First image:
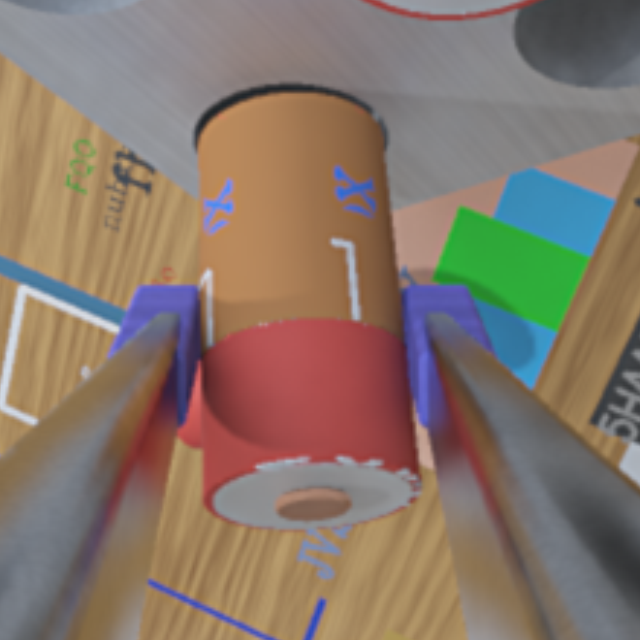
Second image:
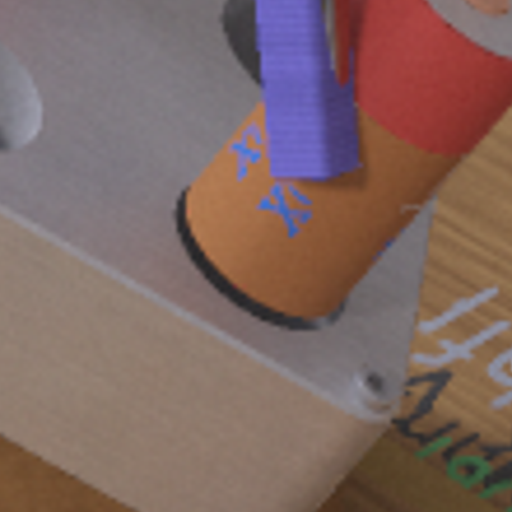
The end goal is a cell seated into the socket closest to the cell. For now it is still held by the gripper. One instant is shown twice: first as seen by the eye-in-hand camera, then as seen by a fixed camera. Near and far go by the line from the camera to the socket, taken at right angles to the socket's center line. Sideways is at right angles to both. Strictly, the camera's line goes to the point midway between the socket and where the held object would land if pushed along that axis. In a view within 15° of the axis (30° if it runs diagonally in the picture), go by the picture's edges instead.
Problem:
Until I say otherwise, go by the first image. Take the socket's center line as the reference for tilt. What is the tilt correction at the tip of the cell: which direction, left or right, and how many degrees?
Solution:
Right, 3°
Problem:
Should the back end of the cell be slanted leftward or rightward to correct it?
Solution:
It should be slanted leftward.
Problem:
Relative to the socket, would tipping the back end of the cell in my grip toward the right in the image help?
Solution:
No
